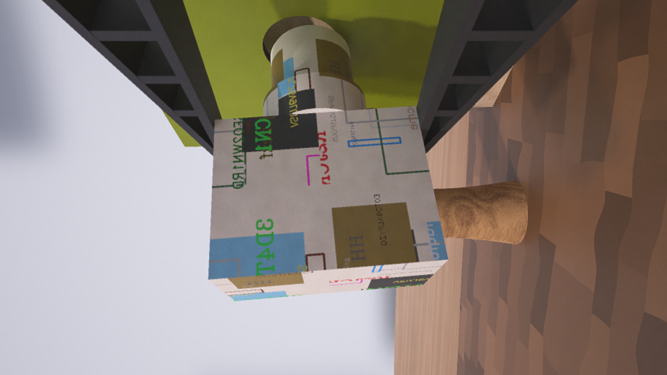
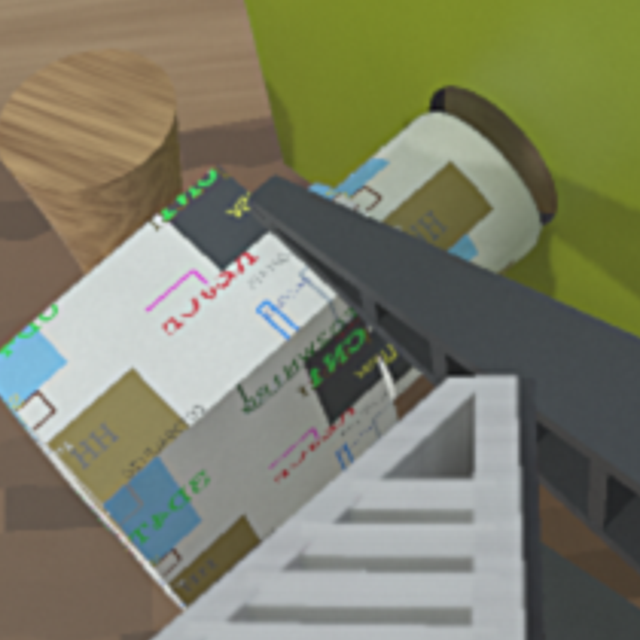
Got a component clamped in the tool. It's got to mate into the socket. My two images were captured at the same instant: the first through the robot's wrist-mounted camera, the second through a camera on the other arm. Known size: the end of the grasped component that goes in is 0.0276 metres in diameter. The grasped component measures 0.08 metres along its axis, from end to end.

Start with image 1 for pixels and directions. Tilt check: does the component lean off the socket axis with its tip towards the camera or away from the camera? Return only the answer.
towards
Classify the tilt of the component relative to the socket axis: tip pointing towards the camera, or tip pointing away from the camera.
towards
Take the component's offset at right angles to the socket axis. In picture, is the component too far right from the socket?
Yes
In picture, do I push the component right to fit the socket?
No
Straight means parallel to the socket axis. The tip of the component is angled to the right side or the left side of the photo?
It is angled to the left side.
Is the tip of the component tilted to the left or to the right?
The tip is tilted to the left.
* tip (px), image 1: [310, 54]
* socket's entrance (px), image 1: [302, 48]
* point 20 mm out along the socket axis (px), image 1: [300, 92]
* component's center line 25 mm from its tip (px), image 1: [315, 113]
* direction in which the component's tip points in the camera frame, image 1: [-0.08, -0.90, 0.42]
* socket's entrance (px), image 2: [491, 157]
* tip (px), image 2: [481, 177]
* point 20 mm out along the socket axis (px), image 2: [404, 233]
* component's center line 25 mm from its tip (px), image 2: [368, 277]
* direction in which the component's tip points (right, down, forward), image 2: [0.70, -0.64, 0.31]
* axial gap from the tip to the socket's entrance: 2.6 mm
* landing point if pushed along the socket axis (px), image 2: [492, 168]
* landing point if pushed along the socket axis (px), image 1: [310, 49]
